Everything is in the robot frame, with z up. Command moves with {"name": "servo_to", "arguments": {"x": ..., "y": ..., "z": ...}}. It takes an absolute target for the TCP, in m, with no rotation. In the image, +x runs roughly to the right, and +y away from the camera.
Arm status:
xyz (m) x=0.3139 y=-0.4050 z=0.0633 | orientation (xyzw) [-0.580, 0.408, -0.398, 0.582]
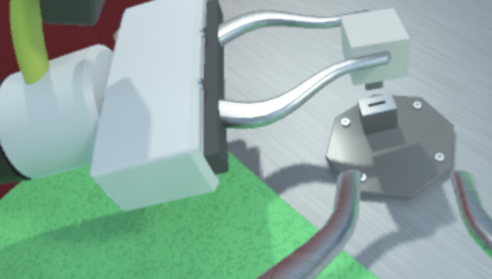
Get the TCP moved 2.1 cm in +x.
{"name": "servo_to", "arguments": {"x": 0.3349, "y": -0.4050, "z": 0.0633}}
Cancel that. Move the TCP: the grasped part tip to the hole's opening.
{"name": "servo_to", "arguments": {"x": 0.3144, "y": -0.4046, "z": 0.0515}}
